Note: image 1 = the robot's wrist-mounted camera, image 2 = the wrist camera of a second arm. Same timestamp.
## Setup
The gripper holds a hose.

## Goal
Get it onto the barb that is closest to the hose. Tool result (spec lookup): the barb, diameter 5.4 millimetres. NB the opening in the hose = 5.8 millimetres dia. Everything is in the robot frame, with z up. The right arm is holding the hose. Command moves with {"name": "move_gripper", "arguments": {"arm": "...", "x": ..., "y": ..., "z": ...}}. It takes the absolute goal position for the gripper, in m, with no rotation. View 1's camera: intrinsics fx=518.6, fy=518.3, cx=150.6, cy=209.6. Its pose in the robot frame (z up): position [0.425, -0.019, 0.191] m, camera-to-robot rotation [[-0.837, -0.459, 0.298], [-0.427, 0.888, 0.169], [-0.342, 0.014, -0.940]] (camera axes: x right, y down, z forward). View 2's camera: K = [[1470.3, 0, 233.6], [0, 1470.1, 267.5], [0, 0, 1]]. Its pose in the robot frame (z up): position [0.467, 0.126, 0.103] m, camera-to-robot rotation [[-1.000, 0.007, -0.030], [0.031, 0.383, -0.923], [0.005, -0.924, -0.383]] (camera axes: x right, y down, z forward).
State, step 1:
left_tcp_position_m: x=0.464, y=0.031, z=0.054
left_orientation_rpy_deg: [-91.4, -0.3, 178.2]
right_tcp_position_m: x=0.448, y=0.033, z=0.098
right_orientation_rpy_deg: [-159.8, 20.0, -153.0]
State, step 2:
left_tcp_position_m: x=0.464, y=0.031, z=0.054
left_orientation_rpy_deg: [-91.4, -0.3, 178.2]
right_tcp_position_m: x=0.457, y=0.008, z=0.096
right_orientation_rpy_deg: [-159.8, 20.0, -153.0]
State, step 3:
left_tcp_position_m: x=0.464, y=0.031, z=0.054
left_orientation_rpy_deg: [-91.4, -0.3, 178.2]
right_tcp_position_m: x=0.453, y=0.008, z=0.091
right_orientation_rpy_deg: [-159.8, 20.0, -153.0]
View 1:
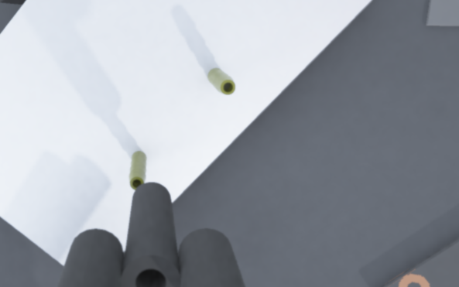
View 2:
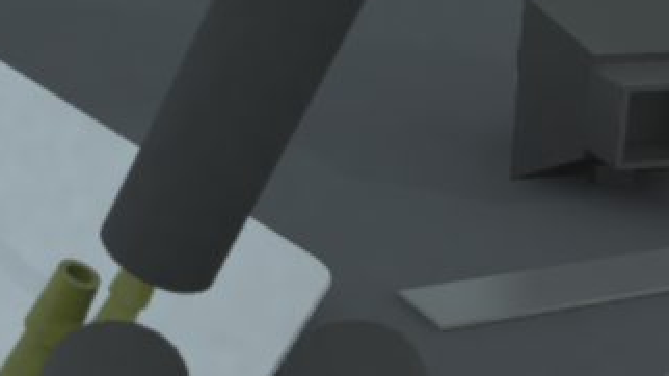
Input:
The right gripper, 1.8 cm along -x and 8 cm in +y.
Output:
{"name": "move_gripper", "arguments": {"arm": "right", "x": 0.435, "y": 0.088, "z": 0.091}}
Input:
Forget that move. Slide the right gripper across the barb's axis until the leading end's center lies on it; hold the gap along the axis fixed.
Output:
{"name": "move_gripper", "arguments": {"arm": "right", "x": 0.458, "y": 0.007, "z": 0.093}}
